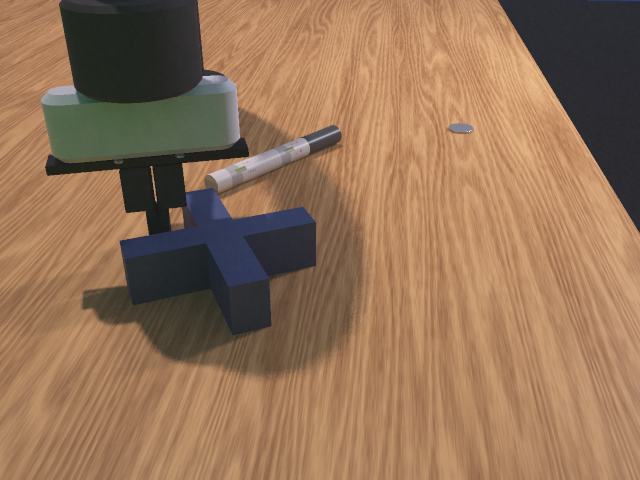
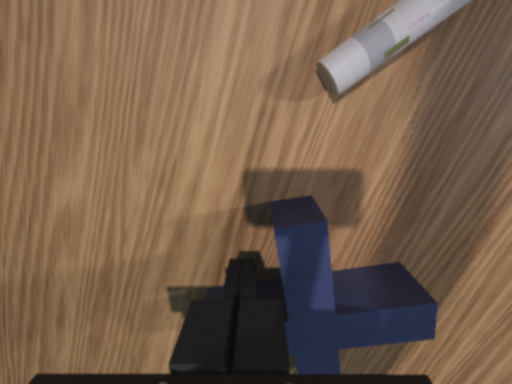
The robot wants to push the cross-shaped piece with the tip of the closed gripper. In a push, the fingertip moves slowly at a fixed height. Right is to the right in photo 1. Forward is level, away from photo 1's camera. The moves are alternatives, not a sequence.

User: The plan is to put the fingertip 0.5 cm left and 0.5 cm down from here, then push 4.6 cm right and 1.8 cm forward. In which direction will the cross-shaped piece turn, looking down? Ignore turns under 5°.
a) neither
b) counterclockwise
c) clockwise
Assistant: c

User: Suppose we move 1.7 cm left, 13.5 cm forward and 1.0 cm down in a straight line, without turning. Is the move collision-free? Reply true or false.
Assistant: true

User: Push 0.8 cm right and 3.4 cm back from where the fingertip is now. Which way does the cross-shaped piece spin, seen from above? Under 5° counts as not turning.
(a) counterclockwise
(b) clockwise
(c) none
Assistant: a

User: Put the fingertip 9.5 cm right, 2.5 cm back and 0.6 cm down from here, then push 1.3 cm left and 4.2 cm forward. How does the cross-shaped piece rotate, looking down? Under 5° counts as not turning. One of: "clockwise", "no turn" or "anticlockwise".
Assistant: anticlockwise

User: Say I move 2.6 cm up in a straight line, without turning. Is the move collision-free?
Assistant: Yes

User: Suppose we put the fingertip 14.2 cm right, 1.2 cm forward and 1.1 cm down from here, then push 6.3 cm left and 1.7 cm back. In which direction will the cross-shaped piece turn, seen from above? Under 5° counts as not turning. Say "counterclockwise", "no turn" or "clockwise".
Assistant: no turn

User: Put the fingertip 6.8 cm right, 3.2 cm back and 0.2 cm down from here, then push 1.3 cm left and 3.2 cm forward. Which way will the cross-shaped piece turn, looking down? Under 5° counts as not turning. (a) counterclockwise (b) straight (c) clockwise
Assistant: a

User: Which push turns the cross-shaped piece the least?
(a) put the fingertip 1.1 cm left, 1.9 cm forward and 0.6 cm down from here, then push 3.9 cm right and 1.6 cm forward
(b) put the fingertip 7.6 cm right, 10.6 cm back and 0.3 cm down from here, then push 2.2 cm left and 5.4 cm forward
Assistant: (b)

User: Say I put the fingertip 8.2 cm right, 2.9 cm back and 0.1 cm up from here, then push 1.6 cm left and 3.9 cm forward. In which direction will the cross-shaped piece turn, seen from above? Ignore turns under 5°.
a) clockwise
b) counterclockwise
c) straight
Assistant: b

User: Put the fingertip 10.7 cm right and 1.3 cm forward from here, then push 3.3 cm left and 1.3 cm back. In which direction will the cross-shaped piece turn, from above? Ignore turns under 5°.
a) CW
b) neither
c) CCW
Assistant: b
